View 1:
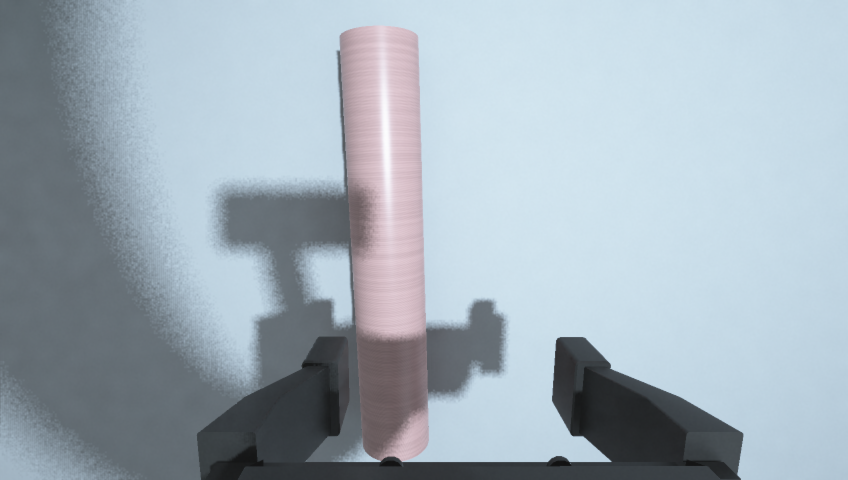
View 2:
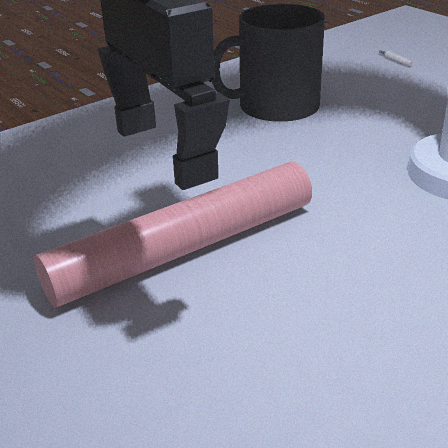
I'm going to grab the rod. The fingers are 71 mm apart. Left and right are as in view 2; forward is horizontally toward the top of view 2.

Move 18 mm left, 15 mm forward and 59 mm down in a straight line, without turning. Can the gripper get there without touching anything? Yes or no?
Yes
